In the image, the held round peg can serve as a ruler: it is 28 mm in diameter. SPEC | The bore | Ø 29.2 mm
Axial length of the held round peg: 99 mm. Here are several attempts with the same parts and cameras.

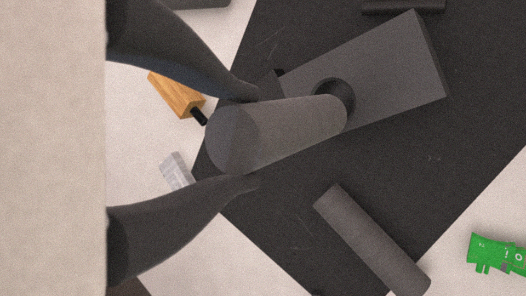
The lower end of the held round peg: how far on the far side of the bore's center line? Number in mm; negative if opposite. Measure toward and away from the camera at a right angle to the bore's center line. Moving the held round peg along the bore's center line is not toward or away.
+1.6

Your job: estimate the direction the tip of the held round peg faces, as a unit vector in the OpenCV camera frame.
[0.52, -0.18, 0.83]

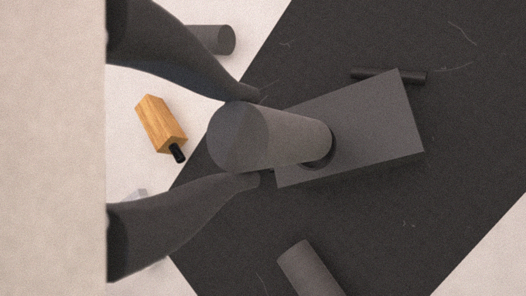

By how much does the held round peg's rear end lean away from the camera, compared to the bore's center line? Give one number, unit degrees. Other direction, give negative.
-6

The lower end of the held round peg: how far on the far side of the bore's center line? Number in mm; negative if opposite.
+1.3

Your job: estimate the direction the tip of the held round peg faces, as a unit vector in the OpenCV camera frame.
[0.42, -0.01, 0.91]

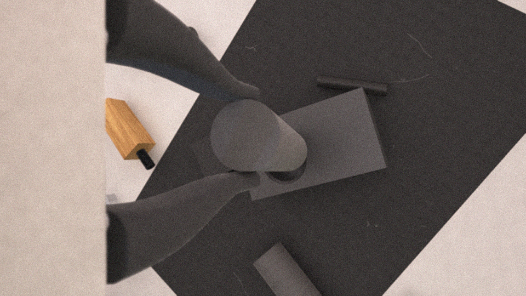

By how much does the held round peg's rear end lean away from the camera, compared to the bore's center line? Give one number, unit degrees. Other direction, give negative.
-9

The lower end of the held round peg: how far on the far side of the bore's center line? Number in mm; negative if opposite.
-4.1

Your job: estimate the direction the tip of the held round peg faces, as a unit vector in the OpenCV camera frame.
[0.22, 0.08, 0.97]

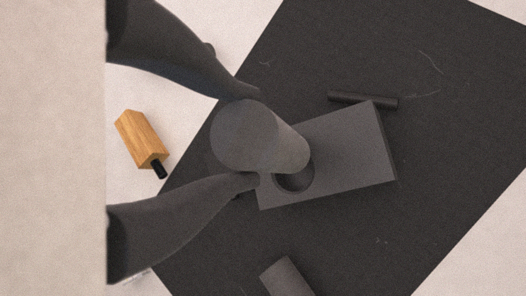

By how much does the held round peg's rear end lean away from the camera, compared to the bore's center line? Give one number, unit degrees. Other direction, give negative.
-10

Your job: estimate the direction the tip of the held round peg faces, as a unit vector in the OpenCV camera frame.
[0.25, 0.09, 0.96]

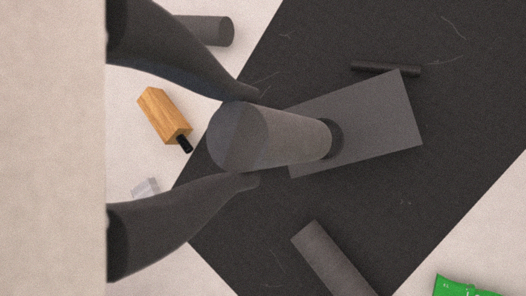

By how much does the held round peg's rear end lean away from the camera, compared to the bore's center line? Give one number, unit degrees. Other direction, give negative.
0

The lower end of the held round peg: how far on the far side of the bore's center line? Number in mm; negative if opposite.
0.0

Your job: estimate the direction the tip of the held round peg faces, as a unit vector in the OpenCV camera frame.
[0.42, -0.01, 0.91]
